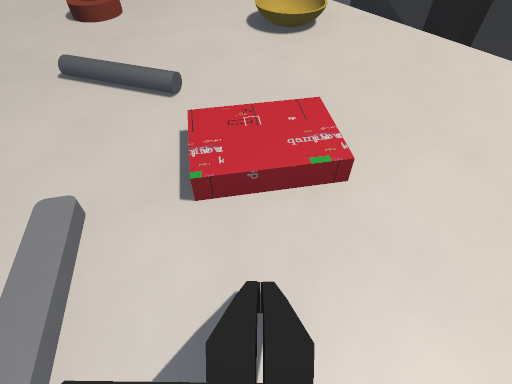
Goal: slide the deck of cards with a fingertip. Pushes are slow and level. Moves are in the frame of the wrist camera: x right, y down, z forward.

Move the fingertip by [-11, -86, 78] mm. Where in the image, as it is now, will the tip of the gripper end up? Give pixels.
[242, 135]

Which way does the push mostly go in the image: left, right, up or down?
up

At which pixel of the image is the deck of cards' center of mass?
[263, 143]

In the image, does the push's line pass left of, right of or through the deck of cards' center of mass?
Left of it

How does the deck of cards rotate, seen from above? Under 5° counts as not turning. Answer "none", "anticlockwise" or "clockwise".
clockwise

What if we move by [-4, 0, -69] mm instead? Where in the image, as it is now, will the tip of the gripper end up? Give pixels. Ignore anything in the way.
[248, 379]

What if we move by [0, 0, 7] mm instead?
[259, 286]

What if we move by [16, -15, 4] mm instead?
[294, 255]

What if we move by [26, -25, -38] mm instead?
[337, 251]
